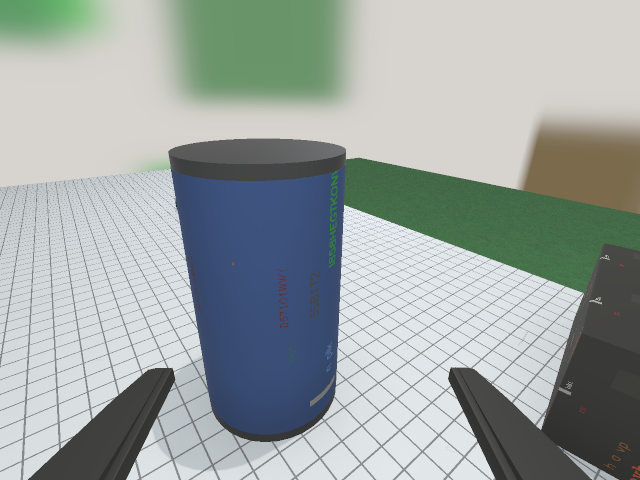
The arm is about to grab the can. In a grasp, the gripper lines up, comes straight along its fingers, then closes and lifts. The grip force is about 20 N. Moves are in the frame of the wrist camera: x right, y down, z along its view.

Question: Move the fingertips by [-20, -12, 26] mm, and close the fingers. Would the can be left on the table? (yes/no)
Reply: yes

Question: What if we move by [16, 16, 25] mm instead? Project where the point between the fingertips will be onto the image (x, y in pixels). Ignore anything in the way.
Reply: [356, 386]

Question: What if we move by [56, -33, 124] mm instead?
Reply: [397, 251]
